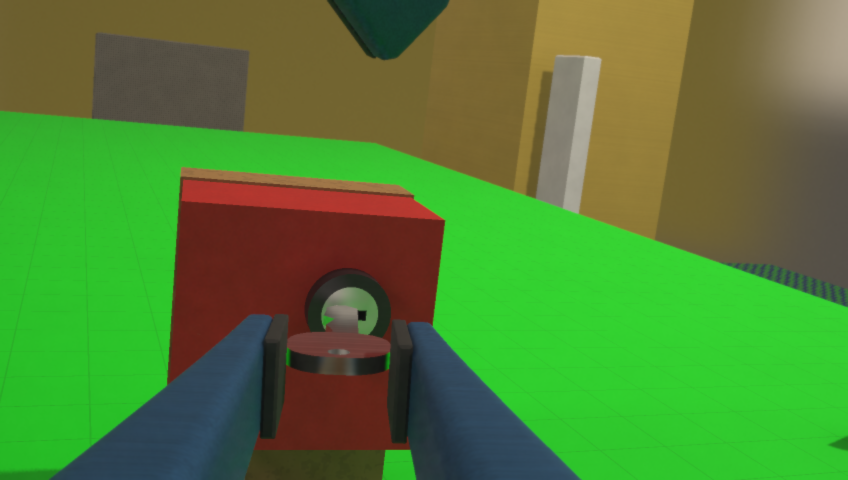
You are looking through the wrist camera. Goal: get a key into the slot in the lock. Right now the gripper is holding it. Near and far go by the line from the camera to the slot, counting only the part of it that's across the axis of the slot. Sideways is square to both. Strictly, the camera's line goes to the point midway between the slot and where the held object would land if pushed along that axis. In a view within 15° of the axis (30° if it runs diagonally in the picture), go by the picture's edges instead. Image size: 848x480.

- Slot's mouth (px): (349, 315)
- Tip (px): (341, 310)
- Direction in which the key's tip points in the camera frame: [-0.08, -0.12, 0.99]
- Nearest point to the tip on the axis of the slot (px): (351, 318)
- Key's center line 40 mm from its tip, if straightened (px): (375, 369)
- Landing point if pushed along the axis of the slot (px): (339, 306)
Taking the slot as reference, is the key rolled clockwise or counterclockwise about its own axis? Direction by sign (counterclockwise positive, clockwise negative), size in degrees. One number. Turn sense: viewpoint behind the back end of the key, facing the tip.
2
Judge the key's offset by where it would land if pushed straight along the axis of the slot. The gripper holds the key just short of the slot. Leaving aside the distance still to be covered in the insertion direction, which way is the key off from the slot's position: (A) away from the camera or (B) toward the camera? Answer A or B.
B
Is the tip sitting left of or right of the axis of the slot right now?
Left
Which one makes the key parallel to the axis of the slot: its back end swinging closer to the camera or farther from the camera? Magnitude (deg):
Farther, 9°
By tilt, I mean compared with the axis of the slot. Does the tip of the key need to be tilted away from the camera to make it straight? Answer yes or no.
no
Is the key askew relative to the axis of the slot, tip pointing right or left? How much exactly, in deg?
Right, 6°
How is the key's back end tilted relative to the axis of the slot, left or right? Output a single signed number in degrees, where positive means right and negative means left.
-6
